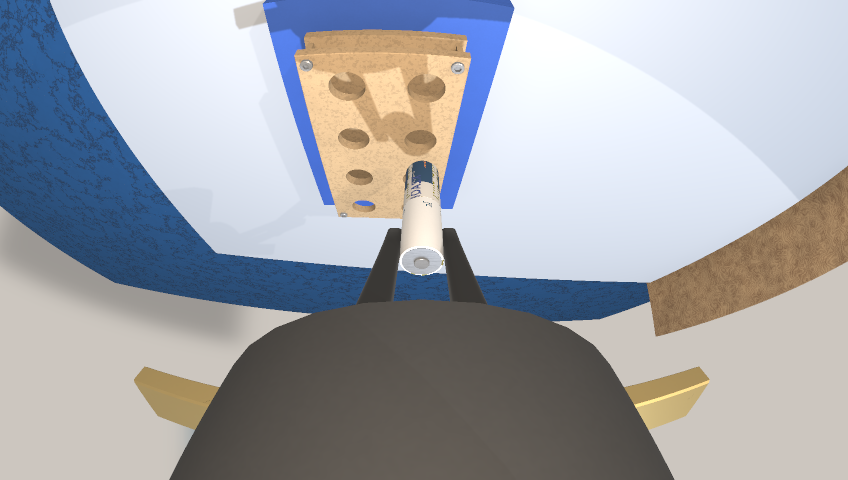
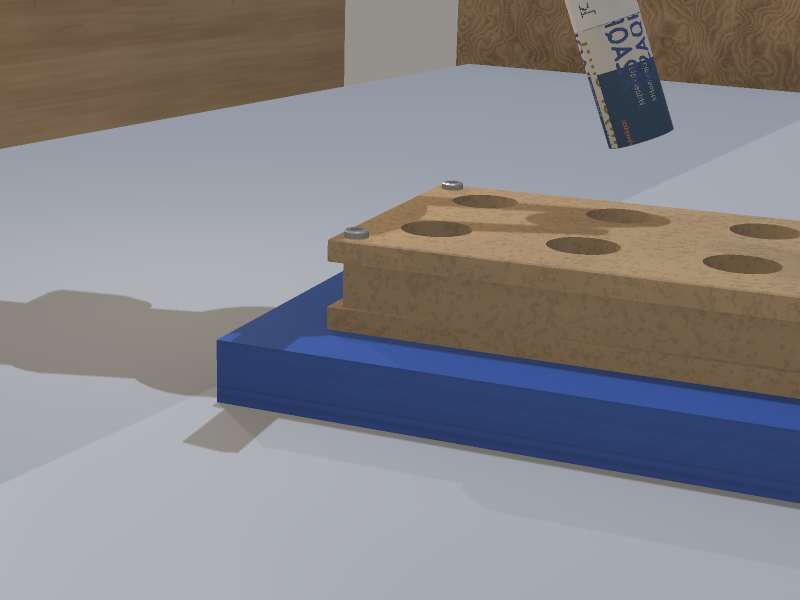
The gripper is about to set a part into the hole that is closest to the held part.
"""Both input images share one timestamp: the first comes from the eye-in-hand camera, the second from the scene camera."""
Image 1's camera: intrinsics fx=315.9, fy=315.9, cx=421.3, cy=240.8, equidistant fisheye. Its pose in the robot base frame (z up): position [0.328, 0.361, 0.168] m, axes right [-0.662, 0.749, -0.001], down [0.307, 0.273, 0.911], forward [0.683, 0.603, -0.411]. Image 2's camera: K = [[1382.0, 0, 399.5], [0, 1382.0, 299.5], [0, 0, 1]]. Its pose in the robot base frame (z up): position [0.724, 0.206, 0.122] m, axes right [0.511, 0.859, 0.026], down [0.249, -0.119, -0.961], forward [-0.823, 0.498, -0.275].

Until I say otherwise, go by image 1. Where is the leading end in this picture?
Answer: [422, 174]
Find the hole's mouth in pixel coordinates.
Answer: [420, 141]
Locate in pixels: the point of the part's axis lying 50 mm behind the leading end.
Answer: [421, 236]
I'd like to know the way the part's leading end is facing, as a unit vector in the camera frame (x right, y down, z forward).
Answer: [0.00, -0.71, 0.70]
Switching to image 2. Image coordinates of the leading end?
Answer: [641, 139]
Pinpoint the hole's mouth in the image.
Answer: [620, 215]
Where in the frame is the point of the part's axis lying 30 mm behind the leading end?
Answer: [610, 33]
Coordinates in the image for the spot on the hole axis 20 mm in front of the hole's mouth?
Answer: [625, 144]
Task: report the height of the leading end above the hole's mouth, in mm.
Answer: 21.6 mm
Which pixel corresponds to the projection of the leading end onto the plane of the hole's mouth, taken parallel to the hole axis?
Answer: [635, 216]
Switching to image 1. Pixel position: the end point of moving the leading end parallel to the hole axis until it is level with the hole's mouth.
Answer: [422, 145]
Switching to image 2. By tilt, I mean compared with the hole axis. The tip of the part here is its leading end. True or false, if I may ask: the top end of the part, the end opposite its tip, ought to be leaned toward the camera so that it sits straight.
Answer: True
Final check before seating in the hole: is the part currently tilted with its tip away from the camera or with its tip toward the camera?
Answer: It is tilted with its tip 3° toward the camera.
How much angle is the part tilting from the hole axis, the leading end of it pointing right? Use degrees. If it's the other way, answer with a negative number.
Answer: 20
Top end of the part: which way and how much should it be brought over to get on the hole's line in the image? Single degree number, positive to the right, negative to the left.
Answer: 20°
